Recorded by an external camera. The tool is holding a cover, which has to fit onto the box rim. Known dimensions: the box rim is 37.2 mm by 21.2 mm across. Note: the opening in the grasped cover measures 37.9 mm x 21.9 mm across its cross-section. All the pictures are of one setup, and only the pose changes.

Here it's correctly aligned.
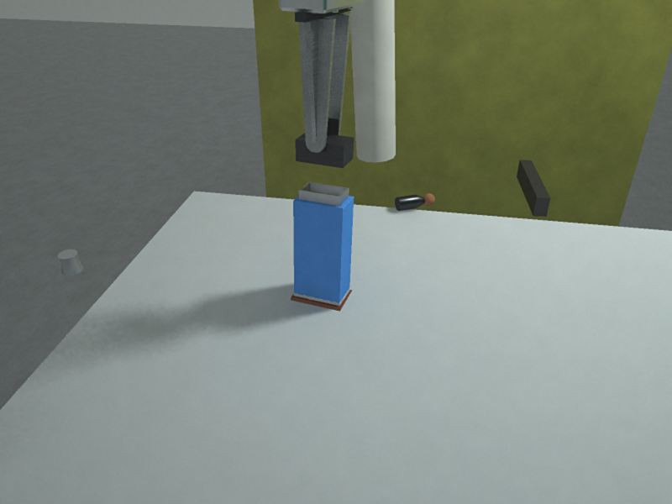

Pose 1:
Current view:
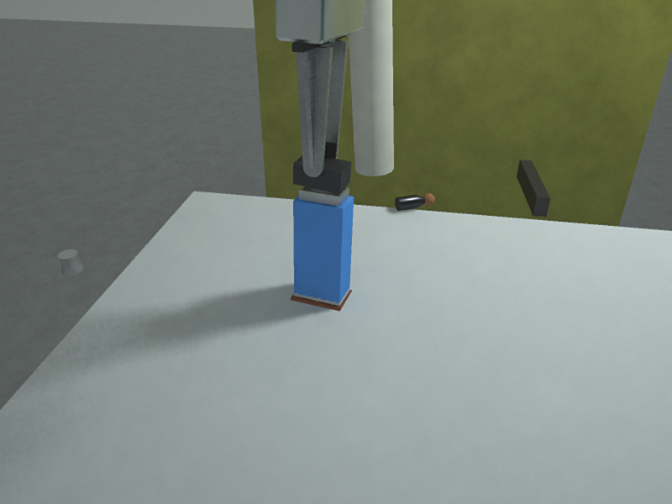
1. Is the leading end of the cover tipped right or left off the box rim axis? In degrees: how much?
2° left
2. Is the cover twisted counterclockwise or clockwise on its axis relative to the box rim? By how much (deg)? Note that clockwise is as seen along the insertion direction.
0°
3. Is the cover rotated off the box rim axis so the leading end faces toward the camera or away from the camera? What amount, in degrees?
4° away
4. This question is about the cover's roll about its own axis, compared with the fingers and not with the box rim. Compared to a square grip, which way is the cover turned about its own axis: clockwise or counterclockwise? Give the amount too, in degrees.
0°
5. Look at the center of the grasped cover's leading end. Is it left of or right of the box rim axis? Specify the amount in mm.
2 mm left
